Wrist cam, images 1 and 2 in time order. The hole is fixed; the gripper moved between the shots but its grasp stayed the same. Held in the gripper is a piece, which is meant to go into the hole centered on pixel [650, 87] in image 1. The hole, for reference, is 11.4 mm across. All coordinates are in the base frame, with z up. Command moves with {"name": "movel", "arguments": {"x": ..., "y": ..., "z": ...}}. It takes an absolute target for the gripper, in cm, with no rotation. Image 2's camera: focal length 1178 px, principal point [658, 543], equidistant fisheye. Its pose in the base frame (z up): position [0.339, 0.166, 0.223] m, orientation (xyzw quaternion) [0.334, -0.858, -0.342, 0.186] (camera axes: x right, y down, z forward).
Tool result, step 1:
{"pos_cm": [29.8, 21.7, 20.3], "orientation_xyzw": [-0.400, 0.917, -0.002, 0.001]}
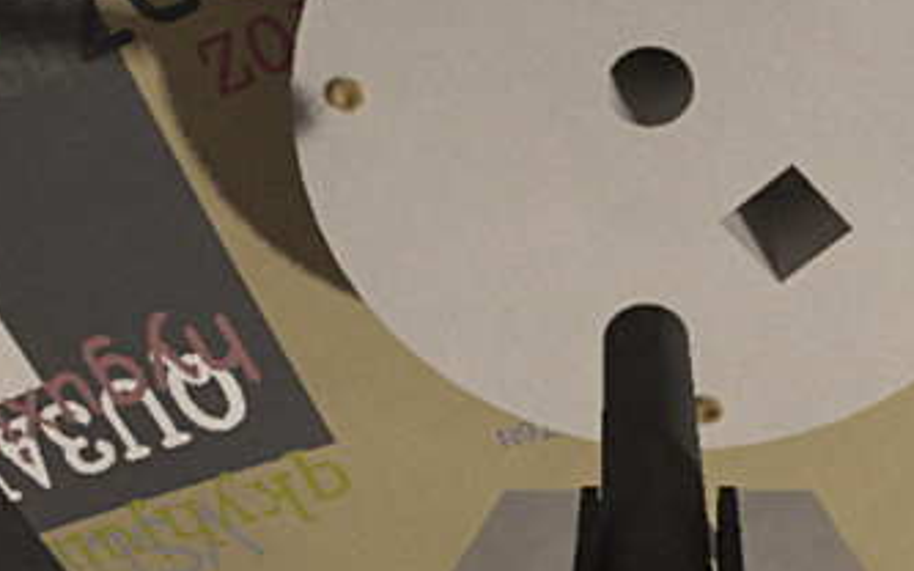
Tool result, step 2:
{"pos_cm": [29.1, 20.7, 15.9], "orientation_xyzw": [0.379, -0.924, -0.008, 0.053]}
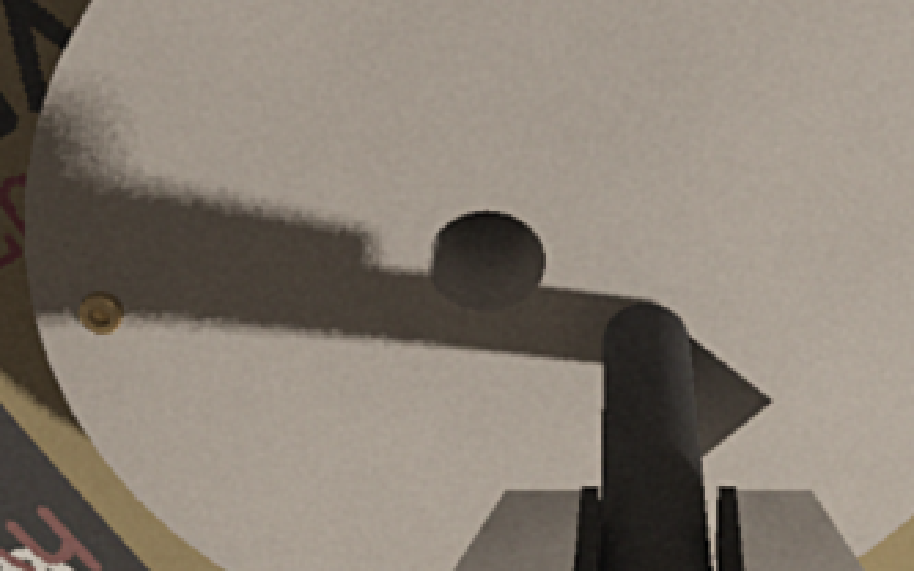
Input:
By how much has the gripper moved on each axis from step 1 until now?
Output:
[-0.7, -1.0, -4.4]

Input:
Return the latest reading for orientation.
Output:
[0.379, -0.924, -0.008, 0.053]
